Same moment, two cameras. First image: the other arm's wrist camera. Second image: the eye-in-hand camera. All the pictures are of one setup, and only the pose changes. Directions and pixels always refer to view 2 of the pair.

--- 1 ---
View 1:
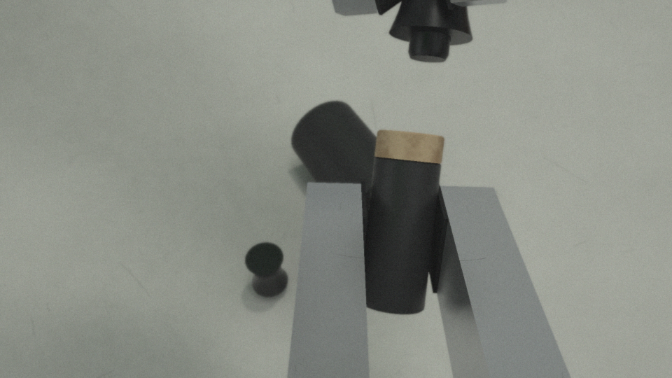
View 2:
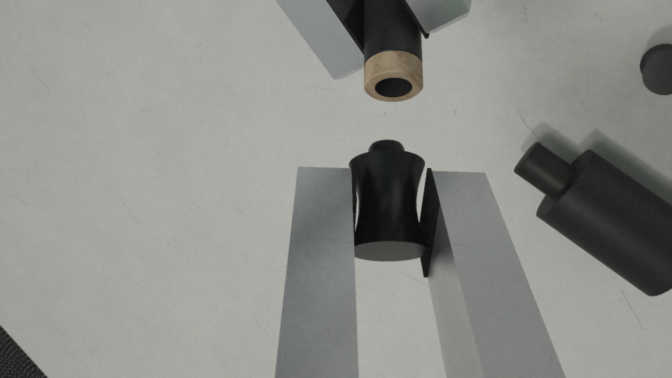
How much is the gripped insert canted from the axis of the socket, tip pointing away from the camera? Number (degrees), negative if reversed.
-1.0
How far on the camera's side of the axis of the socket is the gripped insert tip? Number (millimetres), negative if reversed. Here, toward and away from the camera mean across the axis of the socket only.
0.0
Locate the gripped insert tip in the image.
x=386, y=146
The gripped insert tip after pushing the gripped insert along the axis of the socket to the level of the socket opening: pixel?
x=385, y=88

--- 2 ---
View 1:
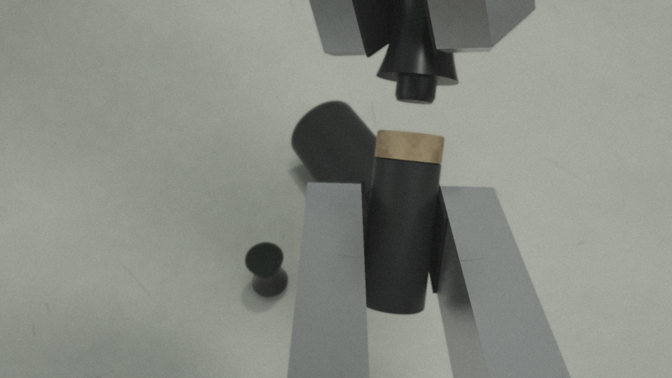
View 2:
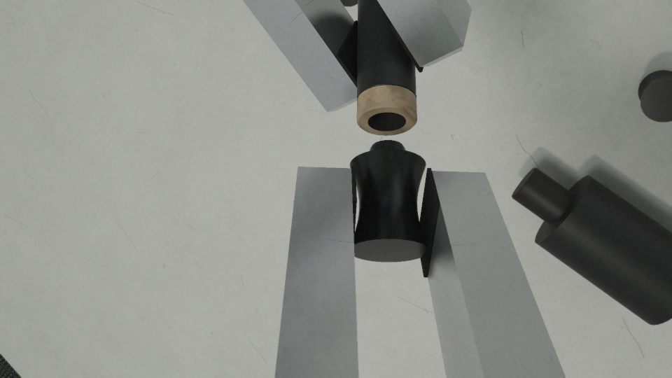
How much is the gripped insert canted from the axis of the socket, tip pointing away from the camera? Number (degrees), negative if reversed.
-0.4
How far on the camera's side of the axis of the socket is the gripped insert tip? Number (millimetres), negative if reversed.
-0.1
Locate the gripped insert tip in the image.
x=387, y=147
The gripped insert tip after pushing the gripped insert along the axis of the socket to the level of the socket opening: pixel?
x=387, y=122

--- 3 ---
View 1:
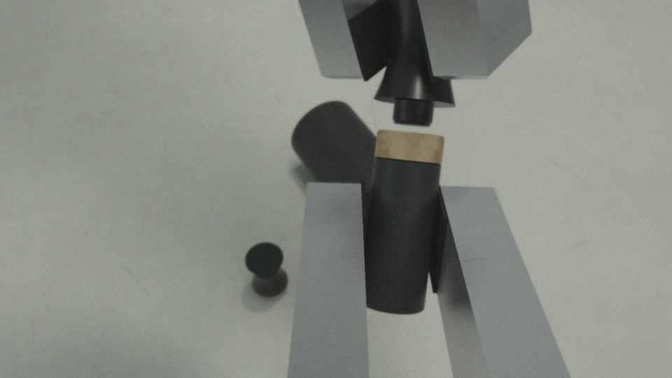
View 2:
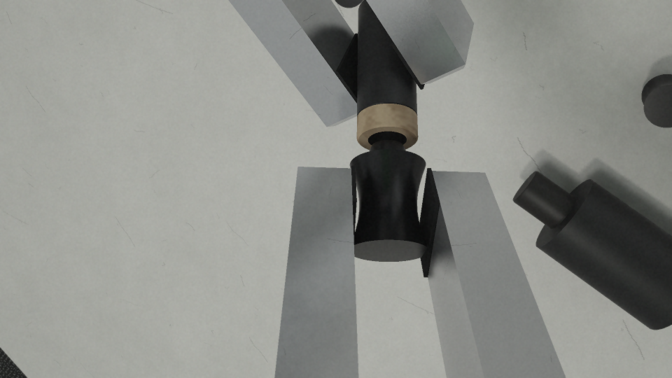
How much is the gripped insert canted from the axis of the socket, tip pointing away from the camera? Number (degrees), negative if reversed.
0.0
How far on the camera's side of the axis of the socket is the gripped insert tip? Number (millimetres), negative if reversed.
0.0
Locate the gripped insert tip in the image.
x=387, y=147
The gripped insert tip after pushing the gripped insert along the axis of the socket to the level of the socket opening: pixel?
x=387, y=140

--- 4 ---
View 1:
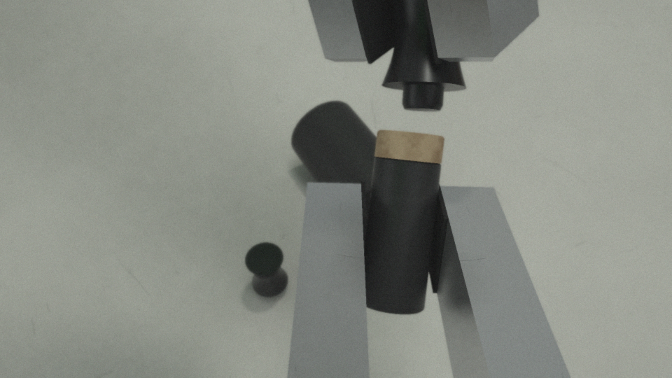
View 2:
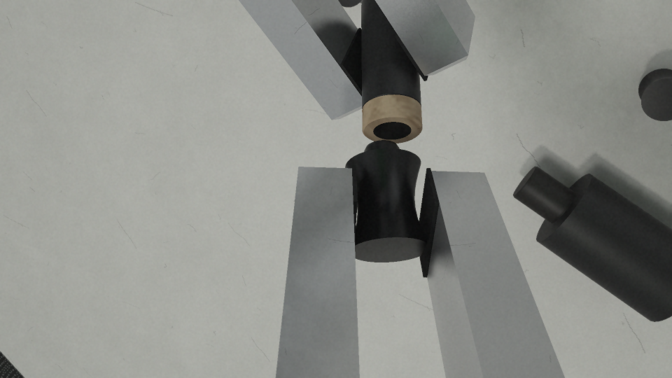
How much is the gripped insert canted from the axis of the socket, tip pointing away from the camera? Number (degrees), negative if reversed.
1.4
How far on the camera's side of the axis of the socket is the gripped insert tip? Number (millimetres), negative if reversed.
1.4
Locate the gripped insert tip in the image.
x=381, y=147
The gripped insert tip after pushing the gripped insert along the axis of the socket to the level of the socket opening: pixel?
x=381, y=128

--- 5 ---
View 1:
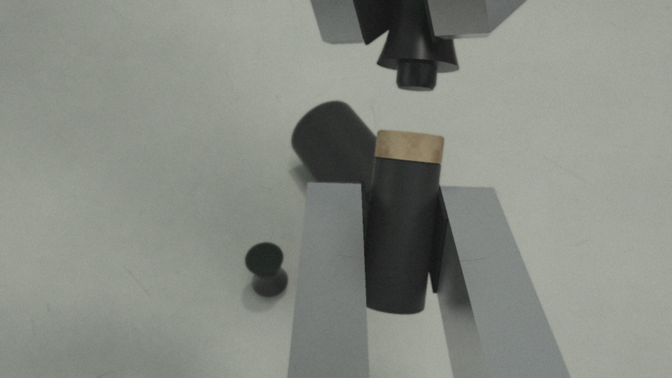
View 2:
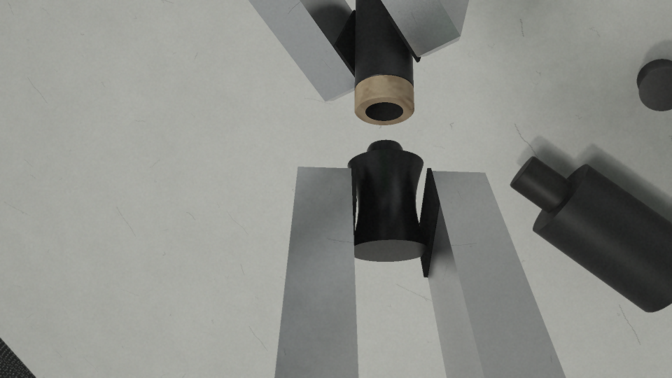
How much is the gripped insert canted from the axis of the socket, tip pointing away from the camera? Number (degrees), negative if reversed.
-0.1
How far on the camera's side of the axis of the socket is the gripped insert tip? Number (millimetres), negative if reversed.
0.2
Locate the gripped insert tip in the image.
x=384, y=146
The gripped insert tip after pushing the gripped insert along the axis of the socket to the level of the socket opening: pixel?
x=384, y=111
